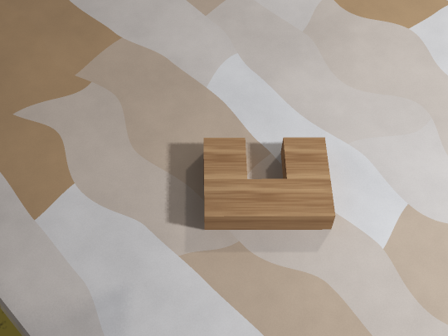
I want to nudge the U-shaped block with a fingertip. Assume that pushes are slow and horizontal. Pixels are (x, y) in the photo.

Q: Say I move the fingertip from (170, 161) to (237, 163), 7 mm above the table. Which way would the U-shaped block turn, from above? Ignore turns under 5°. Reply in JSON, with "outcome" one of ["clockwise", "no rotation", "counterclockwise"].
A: {"outcome": "clockwise"}
